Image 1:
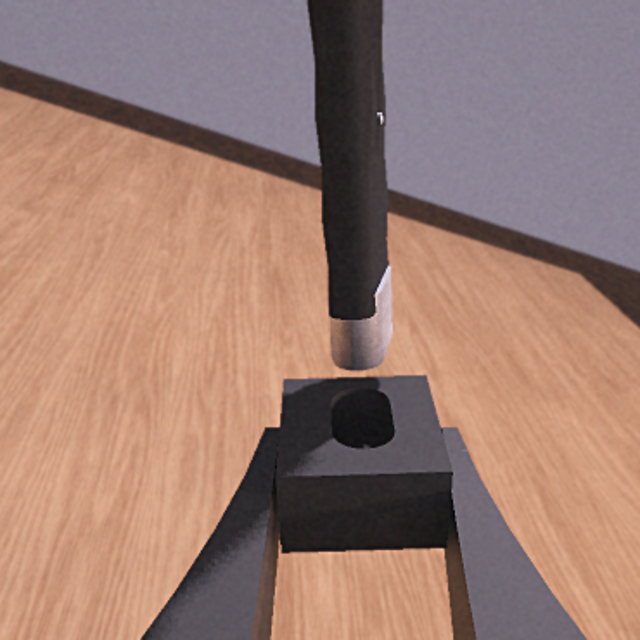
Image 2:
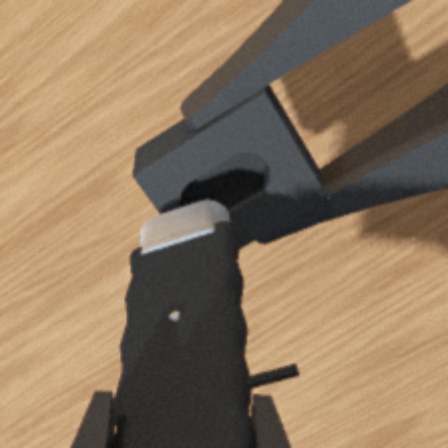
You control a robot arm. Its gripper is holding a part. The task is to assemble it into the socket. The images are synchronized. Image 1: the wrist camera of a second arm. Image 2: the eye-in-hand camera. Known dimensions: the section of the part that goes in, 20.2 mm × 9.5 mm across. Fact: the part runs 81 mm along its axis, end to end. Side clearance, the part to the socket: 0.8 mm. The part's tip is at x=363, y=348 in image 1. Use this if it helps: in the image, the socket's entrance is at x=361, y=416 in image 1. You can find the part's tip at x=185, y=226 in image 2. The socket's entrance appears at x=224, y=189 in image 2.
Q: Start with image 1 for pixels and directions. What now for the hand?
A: Swing the part's rear end 2° right, pivoting on its tip. Turn it 13° counterclockwise, as seen from its rear end. Shift the part 10.0 mm towards the camera. Then guide it straight in.
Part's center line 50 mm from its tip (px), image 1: x=350, y=54
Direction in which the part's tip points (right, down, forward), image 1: [0.06, 0.87, 0.48]
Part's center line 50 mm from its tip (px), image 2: x=182, y=366
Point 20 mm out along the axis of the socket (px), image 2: x=227, y=229
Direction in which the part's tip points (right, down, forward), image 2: [0.02, -0.62, 0.78]
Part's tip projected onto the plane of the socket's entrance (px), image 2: x=185, y=208
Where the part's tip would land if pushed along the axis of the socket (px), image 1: x=363, y=390
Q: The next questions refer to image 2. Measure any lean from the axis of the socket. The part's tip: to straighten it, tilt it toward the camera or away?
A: Away, by 3°.
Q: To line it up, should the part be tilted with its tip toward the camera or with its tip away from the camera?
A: Tilt it 3° with its tip away from the camera.
